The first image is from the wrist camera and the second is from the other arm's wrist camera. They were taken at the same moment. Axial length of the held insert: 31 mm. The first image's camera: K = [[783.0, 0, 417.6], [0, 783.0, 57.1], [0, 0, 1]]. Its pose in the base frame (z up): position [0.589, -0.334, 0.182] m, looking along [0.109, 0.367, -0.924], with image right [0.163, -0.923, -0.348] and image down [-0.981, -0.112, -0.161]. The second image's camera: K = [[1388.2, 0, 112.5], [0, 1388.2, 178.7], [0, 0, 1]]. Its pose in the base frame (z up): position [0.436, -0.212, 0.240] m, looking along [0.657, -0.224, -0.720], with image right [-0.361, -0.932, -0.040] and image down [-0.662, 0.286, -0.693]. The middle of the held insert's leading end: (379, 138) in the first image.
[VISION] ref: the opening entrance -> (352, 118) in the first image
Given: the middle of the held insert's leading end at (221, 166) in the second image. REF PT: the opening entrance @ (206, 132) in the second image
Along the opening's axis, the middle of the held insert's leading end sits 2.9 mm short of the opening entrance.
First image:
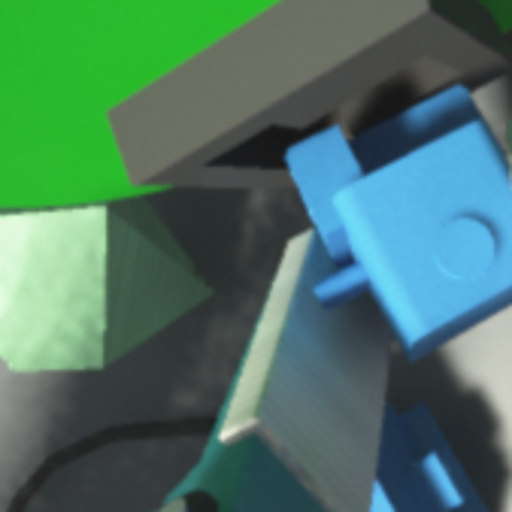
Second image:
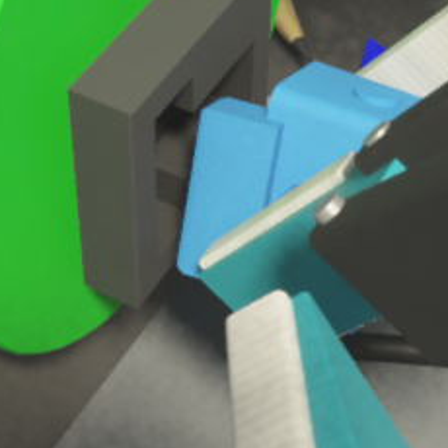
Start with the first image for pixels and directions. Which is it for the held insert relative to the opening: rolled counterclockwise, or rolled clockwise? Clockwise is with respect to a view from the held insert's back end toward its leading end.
clockwise

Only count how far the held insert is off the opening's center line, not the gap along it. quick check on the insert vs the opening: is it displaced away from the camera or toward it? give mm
away from the camera, 6.6 mm

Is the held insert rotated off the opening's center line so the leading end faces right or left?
left

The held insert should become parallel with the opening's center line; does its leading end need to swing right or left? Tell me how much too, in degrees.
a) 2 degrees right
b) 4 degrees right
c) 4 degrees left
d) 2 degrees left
b

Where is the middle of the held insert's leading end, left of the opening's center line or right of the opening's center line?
right

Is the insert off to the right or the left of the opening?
It's off to the right.

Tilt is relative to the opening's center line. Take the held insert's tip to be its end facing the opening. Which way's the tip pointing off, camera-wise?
Away from the camera.

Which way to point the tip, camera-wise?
Toward the camera.
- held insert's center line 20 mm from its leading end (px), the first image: (441, 250)
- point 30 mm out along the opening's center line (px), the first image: (437, 307)
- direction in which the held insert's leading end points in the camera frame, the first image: [-0.47, -0.80, 0.37]
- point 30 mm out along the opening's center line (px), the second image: (367, 196)
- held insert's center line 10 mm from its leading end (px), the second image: (274, 182)
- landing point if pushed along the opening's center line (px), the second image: (206, 160)
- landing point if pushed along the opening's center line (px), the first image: (372, 122)
